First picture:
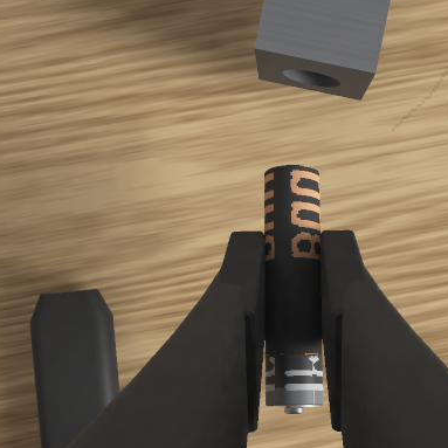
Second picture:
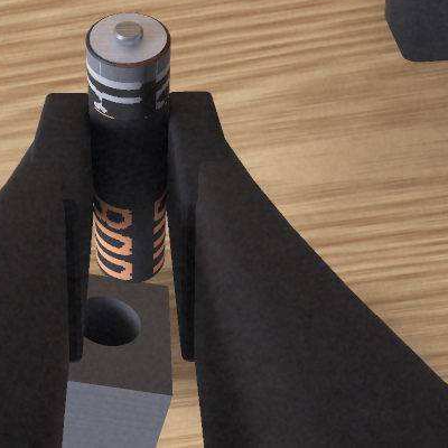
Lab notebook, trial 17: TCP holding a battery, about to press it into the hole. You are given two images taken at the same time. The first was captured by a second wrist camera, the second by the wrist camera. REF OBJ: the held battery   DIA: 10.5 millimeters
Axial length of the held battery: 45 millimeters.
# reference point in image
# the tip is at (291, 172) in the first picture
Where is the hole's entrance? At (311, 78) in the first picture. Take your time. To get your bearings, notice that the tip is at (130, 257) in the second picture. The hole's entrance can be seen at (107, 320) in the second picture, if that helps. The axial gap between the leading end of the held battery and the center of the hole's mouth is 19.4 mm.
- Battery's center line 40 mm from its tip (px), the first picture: (294, 384)
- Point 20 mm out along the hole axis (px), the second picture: (130, 229)
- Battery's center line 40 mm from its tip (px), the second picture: (128, 61)
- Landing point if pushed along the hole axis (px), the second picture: (107, 346)
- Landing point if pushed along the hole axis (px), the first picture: (311, 71)

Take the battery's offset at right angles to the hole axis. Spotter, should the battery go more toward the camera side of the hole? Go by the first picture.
No

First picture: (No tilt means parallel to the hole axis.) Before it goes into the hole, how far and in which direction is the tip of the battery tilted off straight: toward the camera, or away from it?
12.5° away from the camera

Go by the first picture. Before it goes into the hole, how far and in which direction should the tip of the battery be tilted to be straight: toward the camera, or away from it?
12.5° toward the camera

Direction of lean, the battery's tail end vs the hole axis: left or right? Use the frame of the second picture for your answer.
Left

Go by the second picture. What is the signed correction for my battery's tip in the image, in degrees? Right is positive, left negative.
-9.5°
